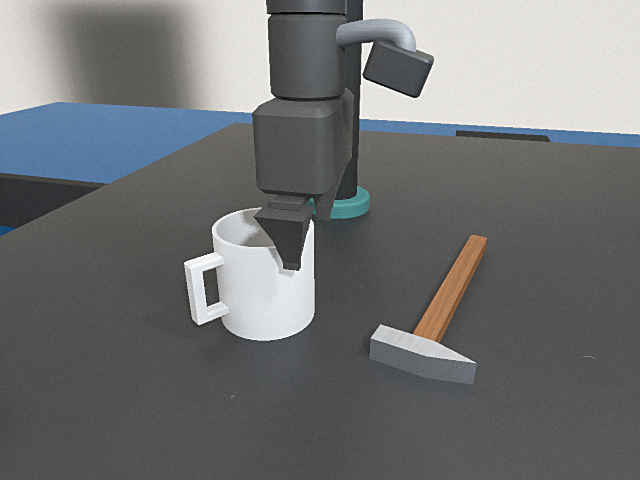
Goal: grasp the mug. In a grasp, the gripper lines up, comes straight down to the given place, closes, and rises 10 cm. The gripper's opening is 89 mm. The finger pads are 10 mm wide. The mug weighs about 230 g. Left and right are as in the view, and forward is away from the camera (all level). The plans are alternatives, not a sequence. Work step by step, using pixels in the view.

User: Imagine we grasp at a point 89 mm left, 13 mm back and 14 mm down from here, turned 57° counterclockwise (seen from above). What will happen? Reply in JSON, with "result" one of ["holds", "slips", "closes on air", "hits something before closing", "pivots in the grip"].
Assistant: Open fingertips: (176, 244) and (231, 283)
Their height above the table: 63 mm
Way in: clear.
The fingers overlap it by 11 mm from their tips.
Width at the pads: 13 mm
Once gripped, the pads press on it head-on.
Weight: about 230 g
Center of mass: (260, 279), 45 mm horizontally from the middle of where it's gripped
The pads can hold that.
Answer: {"result": "holds"}

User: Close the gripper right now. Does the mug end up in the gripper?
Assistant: Open fingertips: (293, 266) and (322, 220)
Their height above the table: 77 mm
Way in: clear.
The fingers overlap it by 10 mm from their tips.
They meet a corner or a slope.
That's too steep for friction to hold.
Answer: No.

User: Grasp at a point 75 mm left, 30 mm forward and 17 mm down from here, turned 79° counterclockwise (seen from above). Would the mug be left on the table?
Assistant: Open fingertips: (188, 234) and (269, 253)
Their height above the table: 60 mm
Way in: clear.
The fingers overlap it by 27 mm from their tips.
Width at the pads: 3 mm
Once gripped, the pads press on it head-on.
Weight: about 230 g
Center of mass: (260, 279), 39 mm horizontally from the middle of where it's gripped
The pads can hold that.
Answer: No.
